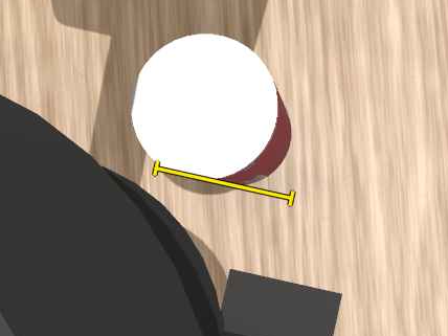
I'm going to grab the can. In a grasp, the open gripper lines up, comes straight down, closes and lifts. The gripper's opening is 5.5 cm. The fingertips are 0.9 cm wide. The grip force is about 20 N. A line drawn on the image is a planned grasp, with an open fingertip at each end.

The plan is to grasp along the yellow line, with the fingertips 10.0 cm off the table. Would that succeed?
No.
